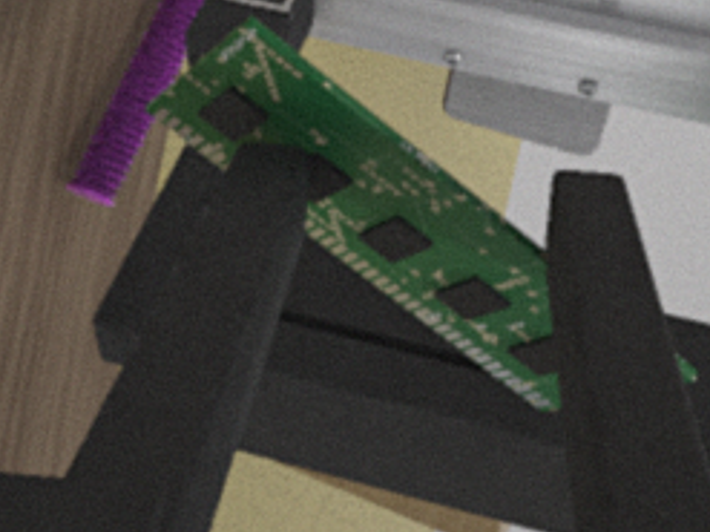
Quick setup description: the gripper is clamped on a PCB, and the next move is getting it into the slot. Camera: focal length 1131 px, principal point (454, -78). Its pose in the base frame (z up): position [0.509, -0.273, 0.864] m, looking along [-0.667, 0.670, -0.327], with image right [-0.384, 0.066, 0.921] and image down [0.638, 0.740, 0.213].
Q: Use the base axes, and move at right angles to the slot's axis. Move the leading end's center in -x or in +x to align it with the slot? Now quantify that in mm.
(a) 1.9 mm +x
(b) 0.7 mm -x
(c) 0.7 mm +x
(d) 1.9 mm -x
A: d
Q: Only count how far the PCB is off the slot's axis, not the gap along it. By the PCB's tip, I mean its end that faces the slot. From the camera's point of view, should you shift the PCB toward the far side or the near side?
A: The near side
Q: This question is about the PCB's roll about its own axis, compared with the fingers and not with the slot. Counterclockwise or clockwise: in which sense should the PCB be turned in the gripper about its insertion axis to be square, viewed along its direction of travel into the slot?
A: Counterclockwise
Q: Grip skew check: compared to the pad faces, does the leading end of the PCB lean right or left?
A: left
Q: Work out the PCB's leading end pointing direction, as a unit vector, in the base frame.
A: [0.01, 0.76, -0.66]
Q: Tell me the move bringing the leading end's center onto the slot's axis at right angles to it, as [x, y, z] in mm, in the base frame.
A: [-1.9, 0.9, 6.7]
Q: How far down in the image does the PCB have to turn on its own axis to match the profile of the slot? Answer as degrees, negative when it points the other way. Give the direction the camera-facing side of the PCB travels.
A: 9
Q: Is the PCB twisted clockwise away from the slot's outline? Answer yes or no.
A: Yes
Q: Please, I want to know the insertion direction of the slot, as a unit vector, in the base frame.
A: [0.00, 0.99, -0.13]
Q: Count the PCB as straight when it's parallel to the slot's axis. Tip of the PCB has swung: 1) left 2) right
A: 1
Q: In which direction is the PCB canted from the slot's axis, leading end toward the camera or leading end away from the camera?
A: away
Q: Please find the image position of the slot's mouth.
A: (398, 344)
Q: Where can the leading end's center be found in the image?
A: (354, 263)
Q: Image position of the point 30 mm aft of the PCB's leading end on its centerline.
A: (471, 213)
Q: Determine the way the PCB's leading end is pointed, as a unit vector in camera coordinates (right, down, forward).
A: [-0.56, 0.43, 0.71]
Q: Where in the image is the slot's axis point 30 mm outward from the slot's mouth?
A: (402, 251)
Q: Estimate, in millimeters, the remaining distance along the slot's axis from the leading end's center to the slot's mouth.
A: 24.4 mm
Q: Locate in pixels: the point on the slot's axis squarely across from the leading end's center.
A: (401, 270)
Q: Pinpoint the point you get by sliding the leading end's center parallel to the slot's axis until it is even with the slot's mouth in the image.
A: (355, 337)
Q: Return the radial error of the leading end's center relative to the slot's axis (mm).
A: 7.0 mm
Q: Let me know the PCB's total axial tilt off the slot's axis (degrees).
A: 33 degrees
